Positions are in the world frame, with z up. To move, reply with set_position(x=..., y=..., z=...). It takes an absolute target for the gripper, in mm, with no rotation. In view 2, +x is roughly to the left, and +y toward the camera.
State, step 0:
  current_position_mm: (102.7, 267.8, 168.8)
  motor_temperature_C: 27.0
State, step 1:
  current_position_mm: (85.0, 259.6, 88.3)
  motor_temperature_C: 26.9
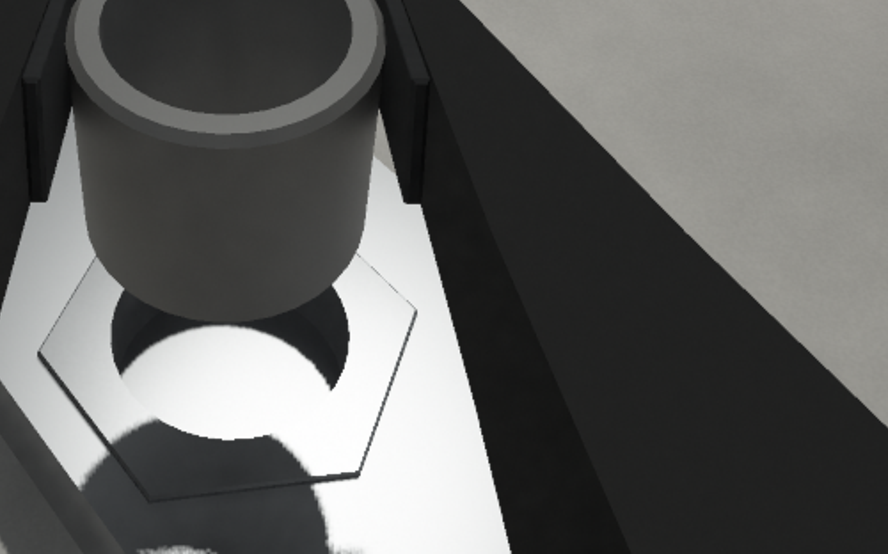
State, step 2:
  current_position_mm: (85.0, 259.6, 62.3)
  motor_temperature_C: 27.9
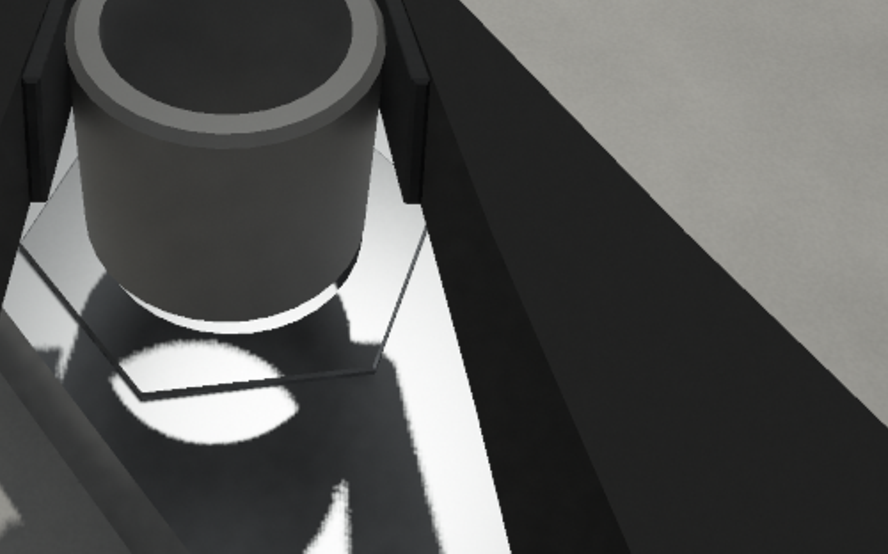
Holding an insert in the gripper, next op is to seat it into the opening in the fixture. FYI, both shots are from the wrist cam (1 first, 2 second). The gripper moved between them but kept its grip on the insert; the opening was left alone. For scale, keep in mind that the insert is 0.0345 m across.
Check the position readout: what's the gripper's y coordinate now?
259.6
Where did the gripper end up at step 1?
(85.0, 259.6, 88.3)
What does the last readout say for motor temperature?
27.9 C
